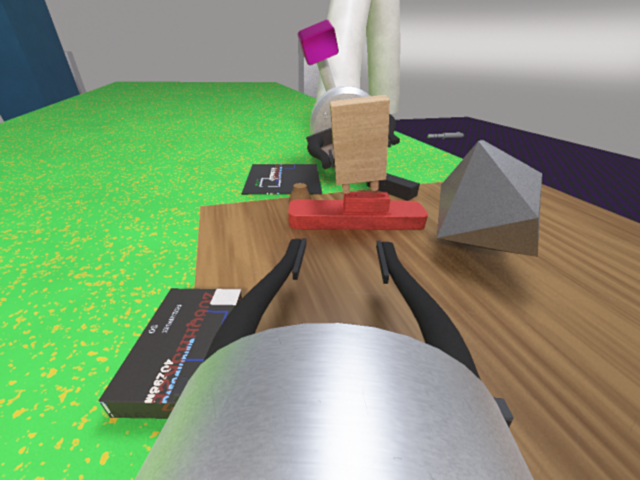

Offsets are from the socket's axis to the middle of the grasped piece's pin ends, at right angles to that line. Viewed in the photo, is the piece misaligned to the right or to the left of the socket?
Left

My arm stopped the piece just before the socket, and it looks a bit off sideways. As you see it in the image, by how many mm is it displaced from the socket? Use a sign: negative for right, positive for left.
+6 mm

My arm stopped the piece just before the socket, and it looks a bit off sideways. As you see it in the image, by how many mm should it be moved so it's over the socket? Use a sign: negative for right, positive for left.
-6 mm

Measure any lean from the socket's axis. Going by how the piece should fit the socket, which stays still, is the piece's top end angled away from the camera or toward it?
The top end is angled 9 degrees toward the camera.

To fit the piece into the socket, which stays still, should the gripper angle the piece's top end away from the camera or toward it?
Angle the top end 9 degrees away from the camera.

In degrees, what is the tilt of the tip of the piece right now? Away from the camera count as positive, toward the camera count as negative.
+9°

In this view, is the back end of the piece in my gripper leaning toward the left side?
Yes

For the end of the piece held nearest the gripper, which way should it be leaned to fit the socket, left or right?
right
